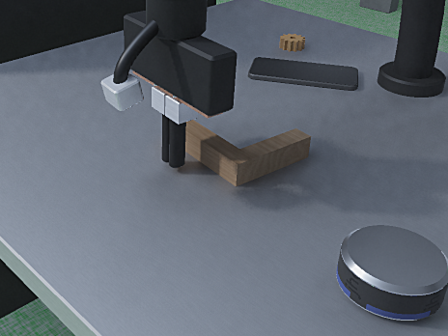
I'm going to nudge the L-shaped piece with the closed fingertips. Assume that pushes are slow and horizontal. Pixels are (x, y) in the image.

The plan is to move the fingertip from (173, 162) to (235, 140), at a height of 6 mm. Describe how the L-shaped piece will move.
It slides, and turns clockwise by about 30° (seen from above).
